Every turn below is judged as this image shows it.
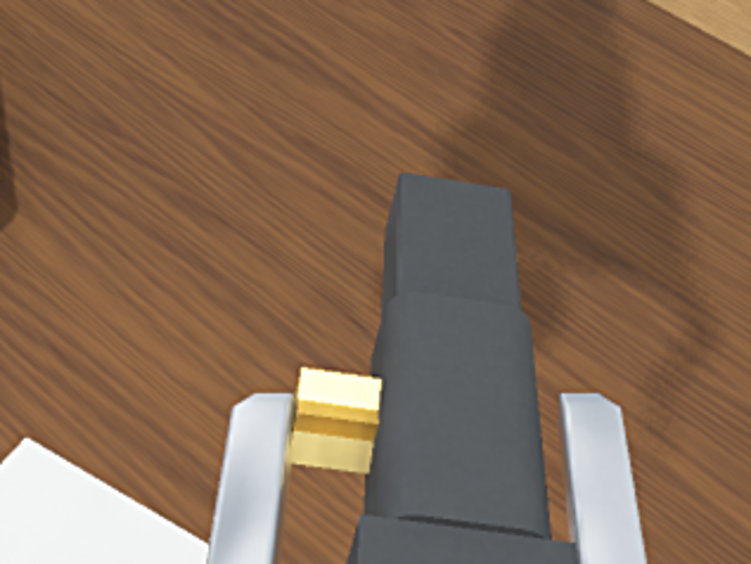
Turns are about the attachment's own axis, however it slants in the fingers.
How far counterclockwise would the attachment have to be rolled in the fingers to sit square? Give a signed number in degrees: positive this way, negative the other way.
12

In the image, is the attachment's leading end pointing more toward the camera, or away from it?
away

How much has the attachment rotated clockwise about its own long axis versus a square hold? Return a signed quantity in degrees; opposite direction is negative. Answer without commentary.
12
